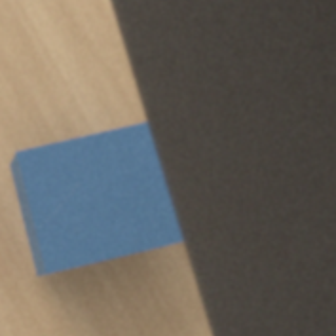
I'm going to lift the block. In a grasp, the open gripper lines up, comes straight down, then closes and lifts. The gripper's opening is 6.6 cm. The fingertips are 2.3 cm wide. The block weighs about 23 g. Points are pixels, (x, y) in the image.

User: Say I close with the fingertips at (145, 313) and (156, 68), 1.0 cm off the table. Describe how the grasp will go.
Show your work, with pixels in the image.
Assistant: Way in: clear.
The fingers overlap it by 1.4 cm from their tips.
Width at the pads: 3.4 cm
Once gripped, the pads press on it about 10° from head-on.
Weight: about 23 g
Center of mass: (91, 201), 1.4 cm horizontally from the middle of where it's gripped
The pads can hold that.
Answer: It's held firmly, and lifts cleanly.
